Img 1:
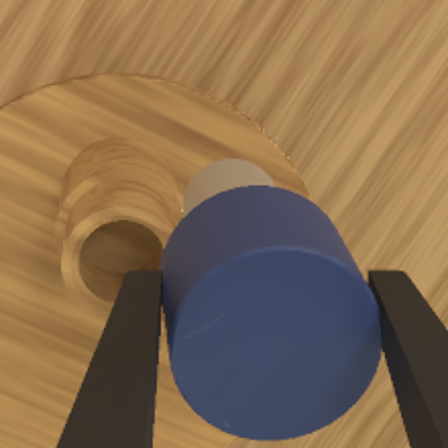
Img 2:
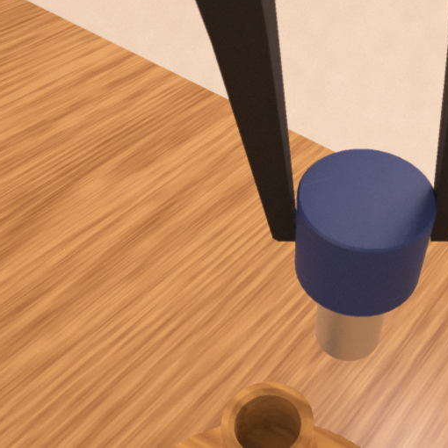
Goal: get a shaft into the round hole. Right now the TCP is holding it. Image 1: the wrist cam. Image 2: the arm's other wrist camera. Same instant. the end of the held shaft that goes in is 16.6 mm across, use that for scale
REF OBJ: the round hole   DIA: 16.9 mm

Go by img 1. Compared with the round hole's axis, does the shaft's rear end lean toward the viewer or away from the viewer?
away
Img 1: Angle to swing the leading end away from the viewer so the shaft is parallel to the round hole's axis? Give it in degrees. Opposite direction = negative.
4
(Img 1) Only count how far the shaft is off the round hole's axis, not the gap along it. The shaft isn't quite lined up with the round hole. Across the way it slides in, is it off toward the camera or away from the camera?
toward
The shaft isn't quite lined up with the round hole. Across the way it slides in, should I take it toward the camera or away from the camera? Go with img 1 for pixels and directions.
away
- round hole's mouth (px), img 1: (122, 264)
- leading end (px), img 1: (230, 204)
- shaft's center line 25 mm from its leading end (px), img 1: (250, 263)
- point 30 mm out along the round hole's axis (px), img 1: (124, 327)
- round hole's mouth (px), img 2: (267, 421)
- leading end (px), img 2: (347, 331)
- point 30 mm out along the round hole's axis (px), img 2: (266, 353)
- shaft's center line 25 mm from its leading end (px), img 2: (356, 273)
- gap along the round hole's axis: 17.0 mm
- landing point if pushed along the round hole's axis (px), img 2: (343, 368)
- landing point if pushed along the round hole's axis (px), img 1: (220, 178)
